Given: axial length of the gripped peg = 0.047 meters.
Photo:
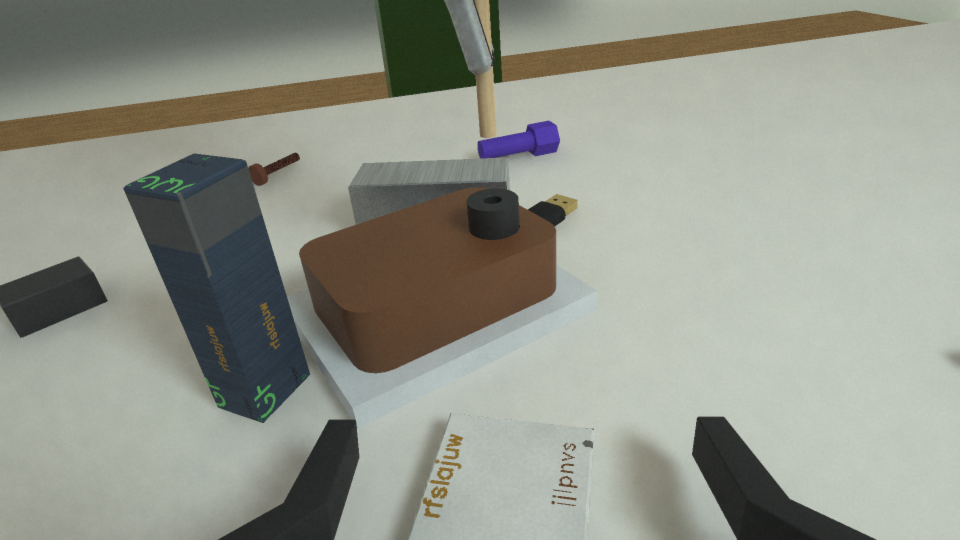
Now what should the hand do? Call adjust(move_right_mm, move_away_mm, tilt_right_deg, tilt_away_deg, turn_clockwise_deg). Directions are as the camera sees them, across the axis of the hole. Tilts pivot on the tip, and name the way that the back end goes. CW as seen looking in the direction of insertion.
adjust(0.0, 0.0, 0, 0, 0)
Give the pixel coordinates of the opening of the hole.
[492, 199]
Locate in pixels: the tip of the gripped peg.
[488, 135]
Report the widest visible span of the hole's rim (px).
18 px
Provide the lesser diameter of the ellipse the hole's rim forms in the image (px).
8 px
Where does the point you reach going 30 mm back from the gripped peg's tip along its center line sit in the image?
[481, 33]
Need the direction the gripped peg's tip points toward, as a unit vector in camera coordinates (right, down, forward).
[0.07, 0.84, 0.53]
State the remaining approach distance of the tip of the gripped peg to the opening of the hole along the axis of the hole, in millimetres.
22 mm
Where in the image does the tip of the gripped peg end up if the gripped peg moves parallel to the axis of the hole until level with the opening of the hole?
[492, 199]
